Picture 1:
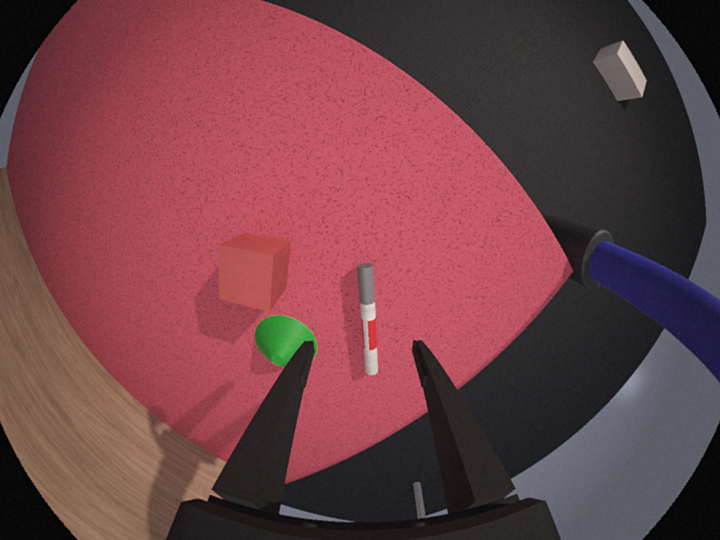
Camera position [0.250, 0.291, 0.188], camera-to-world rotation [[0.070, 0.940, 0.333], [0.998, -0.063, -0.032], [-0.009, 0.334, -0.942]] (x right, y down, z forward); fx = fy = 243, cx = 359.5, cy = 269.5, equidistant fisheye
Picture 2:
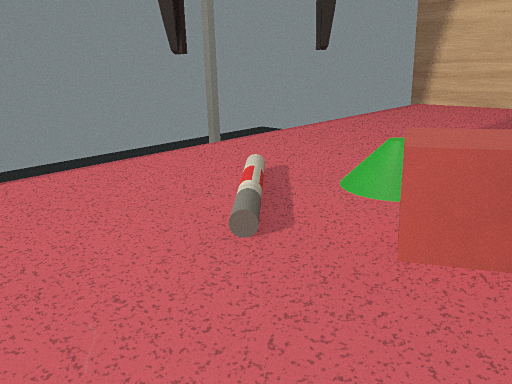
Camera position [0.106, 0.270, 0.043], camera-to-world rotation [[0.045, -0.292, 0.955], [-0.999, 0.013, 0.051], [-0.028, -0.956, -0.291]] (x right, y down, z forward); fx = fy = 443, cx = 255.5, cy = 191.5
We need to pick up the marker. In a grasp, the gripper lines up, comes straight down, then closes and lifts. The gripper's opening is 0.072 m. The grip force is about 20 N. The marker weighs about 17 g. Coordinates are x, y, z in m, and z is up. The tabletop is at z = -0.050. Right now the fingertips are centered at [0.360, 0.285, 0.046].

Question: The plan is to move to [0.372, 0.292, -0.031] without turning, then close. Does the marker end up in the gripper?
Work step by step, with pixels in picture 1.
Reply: Open fingertips: [335, 310] and [404, 309]
Their height above the table: 0.019 m
Way in: clear.
Between the pads: nothing. They close 0.003 m short of it.
Answer: No.

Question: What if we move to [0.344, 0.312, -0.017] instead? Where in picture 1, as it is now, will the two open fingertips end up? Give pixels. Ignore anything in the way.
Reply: [352, 290] and [428, 289]

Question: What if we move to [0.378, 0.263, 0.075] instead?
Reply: [282, 389] and [385, 393]
